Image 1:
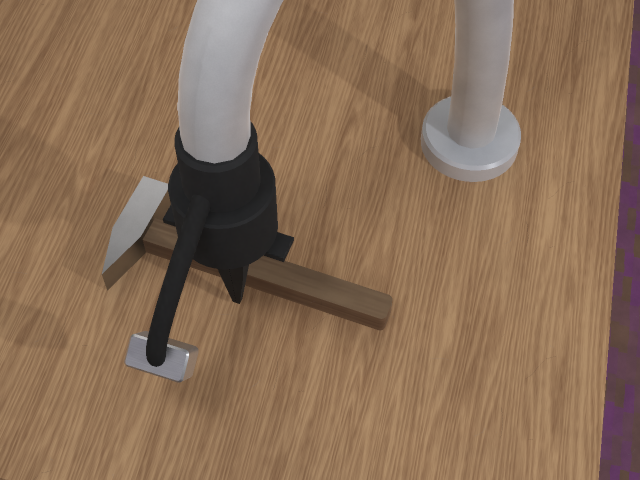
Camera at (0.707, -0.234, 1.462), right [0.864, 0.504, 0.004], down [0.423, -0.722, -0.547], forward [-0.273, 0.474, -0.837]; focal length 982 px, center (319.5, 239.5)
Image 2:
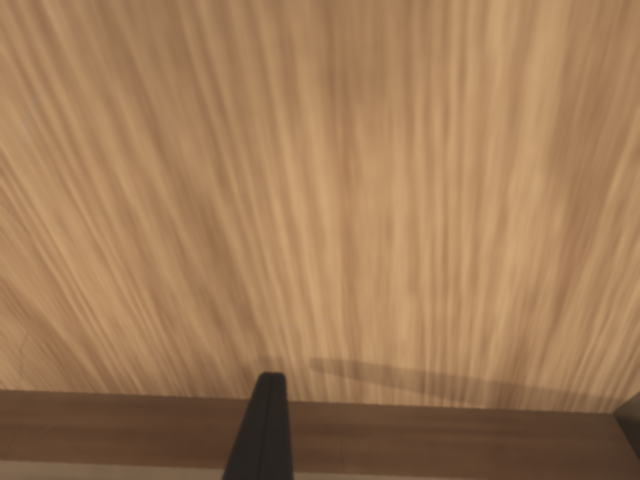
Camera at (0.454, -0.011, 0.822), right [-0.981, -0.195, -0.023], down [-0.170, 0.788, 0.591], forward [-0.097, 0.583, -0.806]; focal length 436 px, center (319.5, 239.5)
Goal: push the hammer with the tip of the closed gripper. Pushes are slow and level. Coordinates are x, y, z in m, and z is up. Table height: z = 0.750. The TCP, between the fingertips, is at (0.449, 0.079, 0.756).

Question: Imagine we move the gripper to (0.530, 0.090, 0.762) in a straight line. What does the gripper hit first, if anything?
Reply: Nothing
